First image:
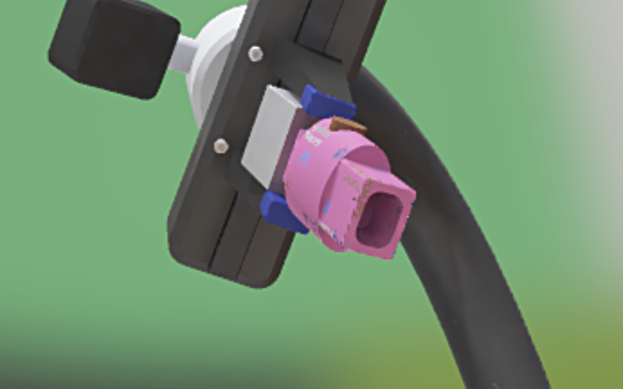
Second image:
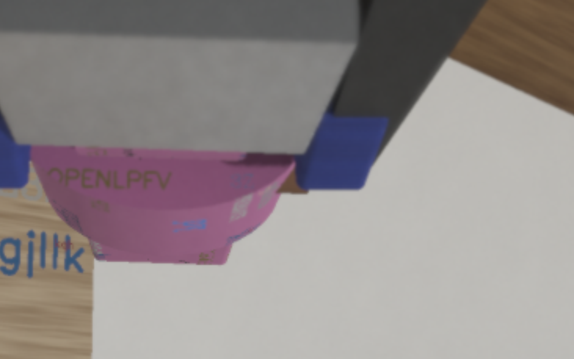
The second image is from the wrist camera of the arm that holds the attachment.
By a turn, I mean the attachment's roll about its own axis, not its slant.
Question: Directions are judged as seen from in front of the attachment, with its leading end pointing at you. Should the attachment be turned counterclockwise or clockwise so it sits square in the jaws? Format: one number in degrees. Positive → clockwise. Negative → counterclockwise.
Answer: 2
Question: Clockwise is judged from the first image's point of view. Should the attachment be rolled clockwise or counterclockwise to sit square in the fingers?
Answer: clockwise
